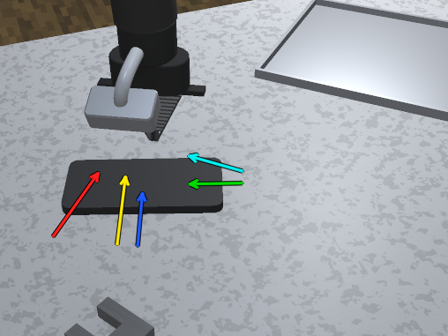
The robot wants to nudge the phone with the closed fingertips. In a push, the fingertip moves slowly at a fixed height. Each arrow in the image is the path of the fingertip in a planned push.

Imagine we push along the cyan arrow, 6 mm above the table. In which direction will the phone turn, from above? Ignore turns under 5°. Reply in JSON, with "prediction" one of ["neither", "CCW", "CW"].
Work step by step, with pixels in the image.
The push goes from (242, 171) to (189, 156).
In the image, it goes mostly left.
The center of mass is at (143, 185).
The push's line passes above the center of mass.
Pushing left, above the center of mass, turns it counterclockwise.
Answer: {"prediction": "CCW"}
